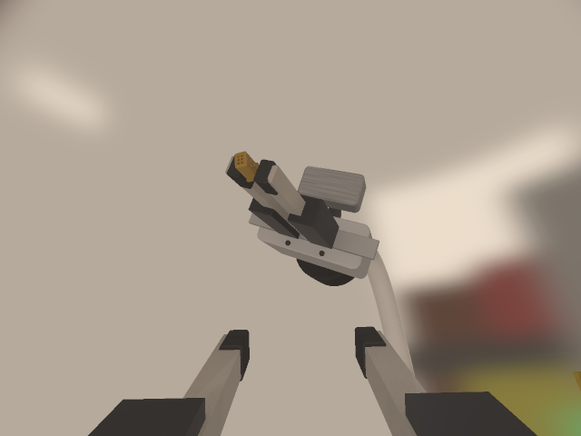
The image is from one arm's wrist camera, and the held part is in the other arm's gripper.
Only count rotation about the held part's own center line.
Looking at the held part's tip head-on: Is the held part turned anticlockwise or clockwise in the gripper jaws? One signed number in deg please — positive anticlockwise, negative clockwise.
26
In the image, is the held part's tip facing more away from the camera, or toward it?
Toward
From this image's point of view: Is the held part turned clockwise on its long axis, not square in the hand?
No
